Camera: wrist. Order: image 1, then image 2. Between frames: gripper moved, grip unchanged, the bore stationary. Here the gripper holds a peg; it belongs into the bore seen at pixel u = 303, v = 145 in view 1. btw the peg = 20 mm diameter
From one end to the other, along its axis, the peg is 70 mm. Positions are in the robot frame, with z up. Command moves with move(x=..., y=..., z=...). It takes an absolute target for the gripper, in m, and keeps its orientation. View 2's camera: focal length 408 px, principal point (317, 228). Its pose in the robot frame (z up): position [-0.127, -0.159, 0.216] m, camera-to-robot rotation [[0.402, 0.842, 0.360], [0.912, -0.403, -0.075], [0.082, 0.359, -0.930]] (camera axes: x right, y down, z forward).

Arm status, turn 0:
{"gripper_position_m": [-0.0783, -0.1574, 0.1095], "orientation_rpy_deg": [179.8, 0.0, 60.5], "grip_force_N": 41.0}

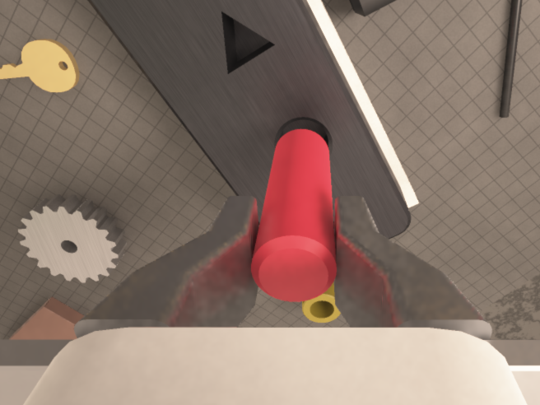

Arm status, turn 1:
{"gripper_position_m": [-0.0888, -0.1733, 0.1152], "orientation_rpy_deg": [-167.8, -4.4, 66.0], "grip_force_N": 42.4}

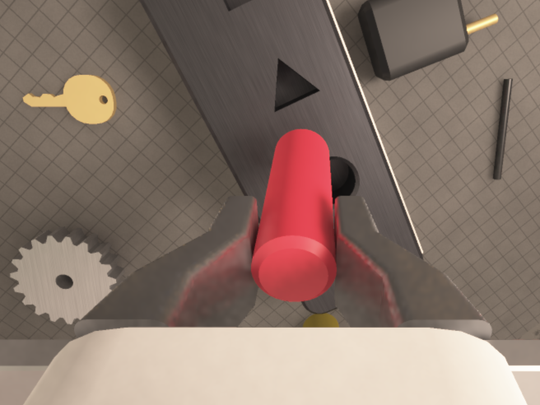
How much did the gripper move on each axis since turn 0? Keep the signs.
[-0.0105, -0.0159, 0.0057]

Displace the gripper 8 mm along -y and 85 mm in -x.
move(x=-0.1738, y=-0.1813, z=0.1152)

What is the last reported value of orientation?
[-167.8, -4.4, 66.0]
